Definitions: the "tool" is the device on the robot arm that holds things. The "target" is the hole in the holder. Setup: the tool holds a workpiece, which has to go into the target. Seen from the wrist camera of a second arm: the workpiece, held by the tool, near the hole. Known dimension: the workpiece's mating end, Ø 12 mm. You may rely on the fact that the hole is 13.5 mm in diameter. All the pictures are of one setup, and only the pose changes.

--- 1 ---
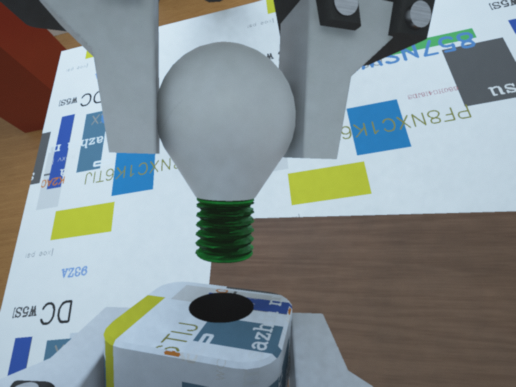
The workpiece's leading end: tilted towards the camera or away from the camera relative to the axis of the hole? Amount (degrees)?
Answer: 0 degrees
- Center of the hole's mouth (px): [221, 306]
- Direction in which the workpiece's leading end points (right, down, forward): [-0.03, 0.99, 0.12]

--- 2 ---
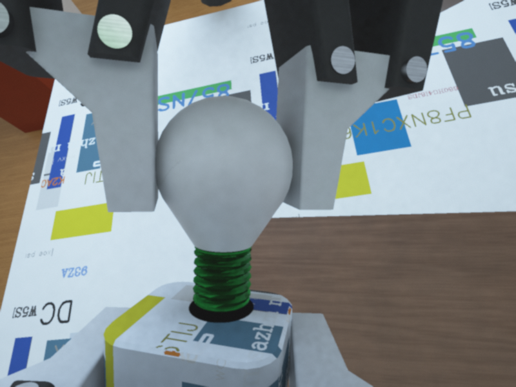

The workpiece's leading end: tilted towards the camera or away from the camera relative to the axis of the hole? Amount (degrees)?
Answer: 0 degrees
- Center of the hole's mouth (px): [221, 306]
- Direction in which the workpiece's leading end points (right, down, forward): [-0.04, 0.99, 0.12]
